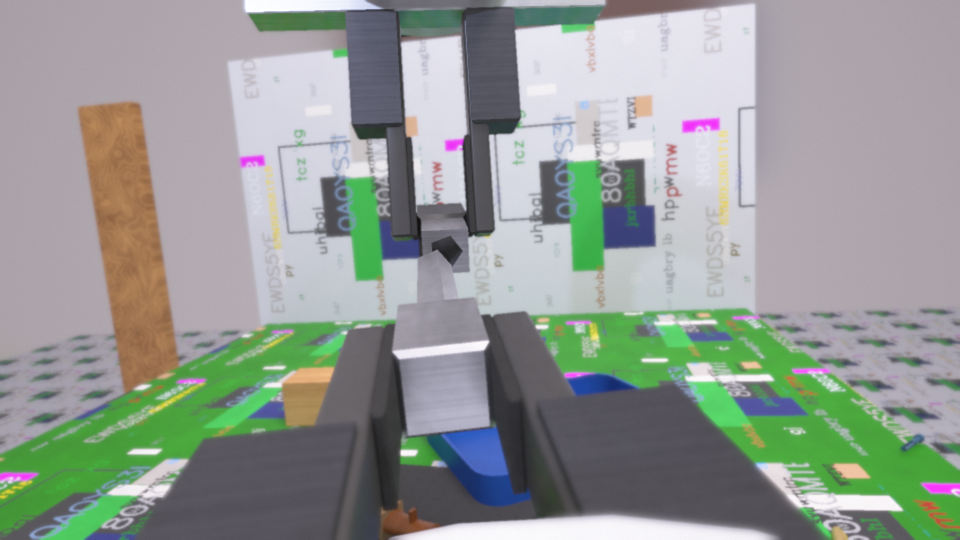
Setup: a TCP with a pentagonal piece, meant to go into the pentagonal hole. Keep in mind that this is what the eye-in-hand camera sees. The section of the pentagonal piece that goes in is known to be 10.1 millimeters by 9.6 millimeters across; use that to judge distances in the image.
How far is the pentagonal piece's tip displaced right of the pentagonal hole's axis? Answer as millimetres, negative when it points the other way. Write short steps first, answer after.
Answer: Tip at [433, 266], pentagonal hole at [445, 251]
Gap along the axis ≈ 14.2 mm
Pushed straight in, it lands at [432, 256]
Its miss has a component of 13.7 px left
Scale that way ≈ 3.15 px/mm
Offset = 13.7 / 3.15 = 4.3 mm
=> -4.3
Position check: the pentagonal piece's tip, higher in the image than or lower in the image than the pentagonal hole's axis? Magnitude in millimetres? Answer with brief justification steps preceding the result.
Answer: Tip at [433, 266], pentagonal hole at [445, 251]
Gap along the axis ≈ 14.2 mm
Pushed straight in, it lands at [432, 256]
Its miss has a component of 4.2 px down in the image
Scale that way ≈ 3.08 px/mm
Offset = 4.2 / 3.08 = 1.4 mm
=> Lower, 1.4 mm
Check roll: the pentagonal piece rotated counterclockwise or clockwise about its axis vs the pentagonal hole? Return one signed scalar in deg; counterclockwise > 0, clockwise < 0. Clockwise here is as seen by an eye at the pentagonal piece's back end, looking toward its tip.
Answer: 2
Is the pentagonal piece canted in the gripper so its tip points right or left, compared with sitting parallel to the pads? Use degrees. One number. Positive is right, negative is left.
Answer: 0
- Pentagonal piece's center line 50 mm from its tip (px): [438, 320]
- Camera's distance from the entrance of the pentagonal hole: 18.9 cm
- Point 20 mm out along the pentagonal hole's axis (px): [448, 266]
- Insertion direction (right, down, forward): [-0.10, -0.23, 0.97]
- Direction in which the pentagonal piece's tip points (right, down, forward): [-0.10, -0.23, 0.97]
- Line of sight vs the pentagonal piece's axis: 13 degrees
